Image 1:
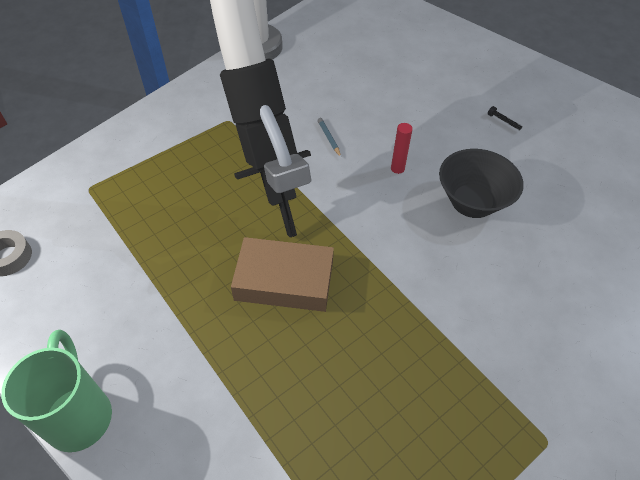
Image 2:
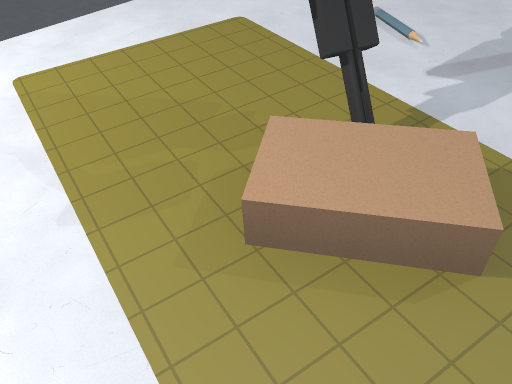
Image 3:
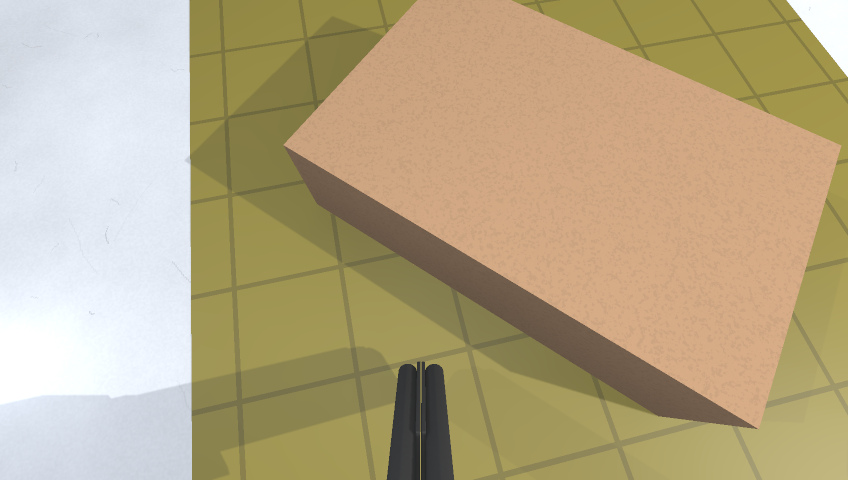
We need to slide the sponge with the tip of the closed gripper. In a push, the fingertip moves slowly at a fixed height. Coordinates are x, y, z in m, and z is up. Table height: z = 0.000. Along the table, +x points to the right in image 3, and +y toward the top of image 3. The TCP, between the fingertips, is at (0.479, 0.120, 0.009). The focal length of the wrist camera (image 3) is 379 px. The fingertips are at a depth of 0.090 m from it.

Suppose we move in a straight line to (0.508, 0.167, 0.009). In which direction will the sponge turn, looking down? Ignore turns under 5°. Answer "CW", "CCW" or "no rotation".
no rotation

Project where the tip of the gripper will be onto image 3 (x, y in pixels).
(525, 204)

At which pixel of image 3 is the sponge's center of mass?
(544, 178)

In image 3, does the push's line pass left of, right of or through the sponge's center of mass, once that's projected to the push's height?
Through it

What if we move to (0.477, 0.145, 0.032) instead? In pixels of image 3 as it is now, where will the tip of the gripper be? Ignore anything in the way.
(412, 251)

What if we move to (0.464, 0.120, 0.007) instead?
(359, 385)
